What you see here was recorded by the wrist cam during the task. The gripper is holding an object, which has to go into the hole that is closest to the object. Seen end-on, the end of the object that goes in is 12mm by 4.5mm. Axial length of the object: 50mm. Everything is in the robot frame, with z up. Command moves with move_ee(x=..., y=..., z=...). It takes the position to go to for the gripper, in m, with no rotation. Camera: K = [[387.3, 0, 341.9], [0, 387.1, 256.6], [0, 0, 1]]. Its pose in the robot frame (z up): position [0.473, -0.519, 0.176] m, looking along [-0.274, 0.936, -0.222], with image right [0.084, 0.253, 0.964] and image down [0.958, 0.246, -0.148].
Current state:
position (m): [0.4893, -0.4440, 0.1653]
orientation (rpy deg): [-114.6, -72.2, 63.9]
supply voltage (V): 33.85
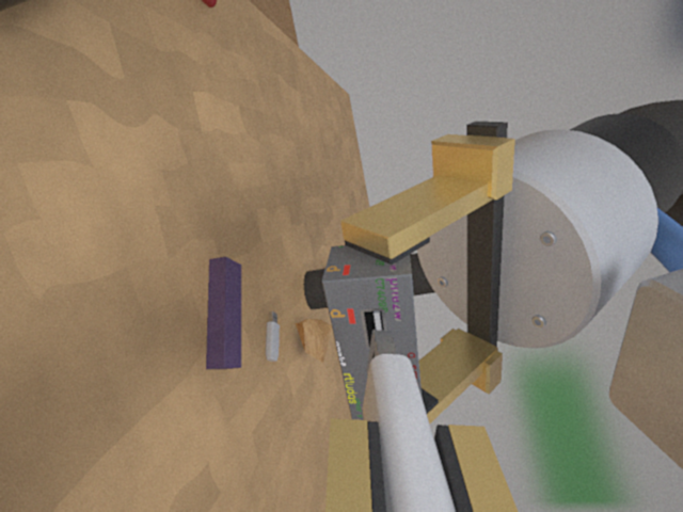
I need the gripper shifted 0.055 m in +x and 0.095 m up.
move_ee(x=0.5443, y=-0.4440, z=0.2603)
